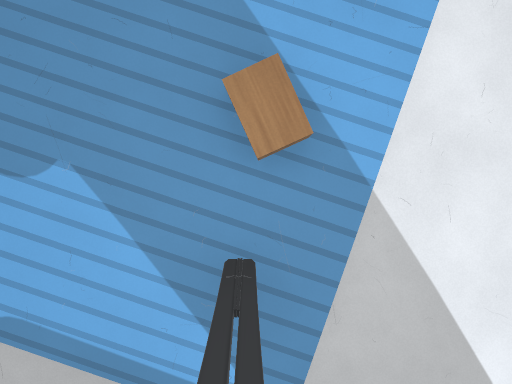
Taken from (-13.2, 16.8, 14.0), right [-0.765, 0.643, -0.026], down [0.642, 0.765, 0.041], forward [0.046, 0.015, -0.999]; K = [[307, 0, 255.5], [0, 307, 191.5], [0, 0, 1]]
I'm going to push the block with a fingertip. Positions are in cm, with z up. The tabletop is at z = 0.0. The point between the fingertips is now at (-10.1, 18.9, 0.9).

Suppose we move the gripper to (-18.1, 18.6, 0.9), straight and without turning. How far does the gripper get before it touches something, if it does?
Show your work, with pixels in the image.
Path of the gripper's tip: (240, 262) to (382, 135)
Height above the table: 0.9 cm to 0.9 cm
Nothing is in the way.
Answer: All the way
